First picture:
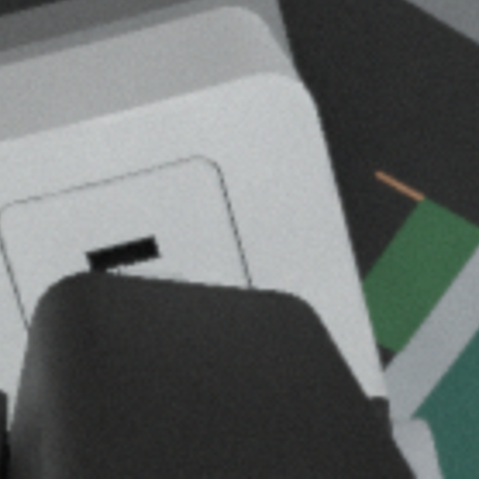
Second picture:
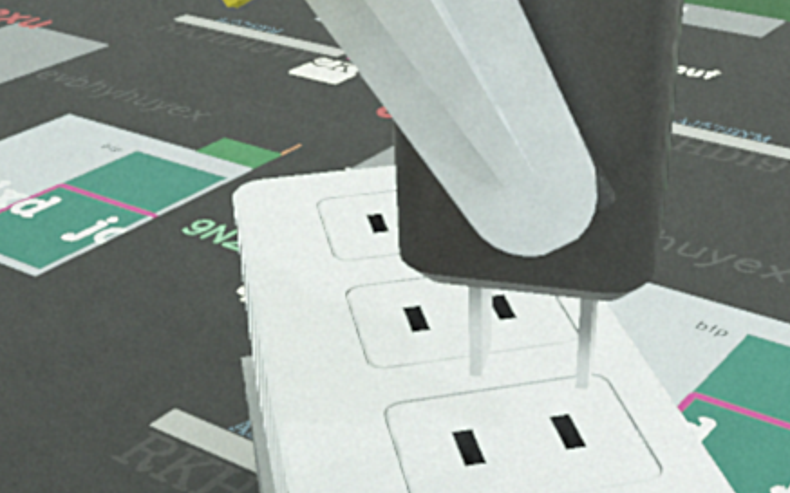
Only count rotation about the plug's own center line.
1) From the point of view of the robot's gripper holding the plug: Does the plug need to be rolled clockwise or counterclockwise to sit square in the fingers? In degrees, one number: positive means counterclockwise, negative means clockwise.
8
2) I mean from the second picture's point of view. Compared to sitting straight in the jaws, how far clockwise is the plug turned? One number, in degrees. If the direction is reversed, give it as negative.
8
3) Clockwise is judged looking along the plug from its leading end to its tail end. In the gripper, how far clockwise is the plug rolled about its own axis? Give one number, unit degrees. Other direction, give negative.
-8
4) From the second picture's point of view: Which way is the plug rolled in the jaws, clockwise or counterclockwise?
Clockwise
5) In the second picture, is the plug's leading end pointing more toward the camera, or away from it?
Away
